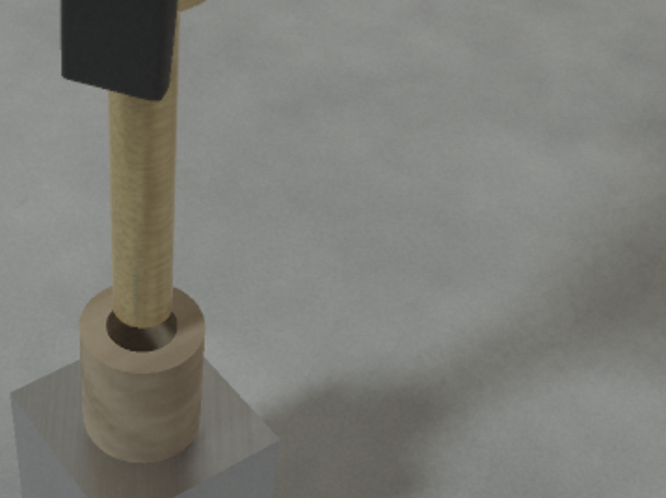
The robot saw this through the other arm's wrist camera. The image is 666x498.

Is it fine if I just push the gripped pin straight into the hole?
Yes. It's lined up and straight, so slide it straight in.
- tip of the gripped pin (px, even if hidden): (142, 311)
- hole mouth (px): (141, 325)
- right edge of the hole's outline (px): (177, 325)
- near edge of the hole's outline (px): (141, 352)
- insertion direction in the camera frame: [0.05, 0.72, 0.70]
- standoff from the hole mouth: 3.3 mm
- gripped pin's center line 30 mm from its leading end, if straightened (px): (142, 154)
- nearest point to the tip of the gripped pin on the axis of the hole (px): (141, 310)
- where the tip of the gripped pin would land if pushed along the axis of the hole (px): (142, 325)
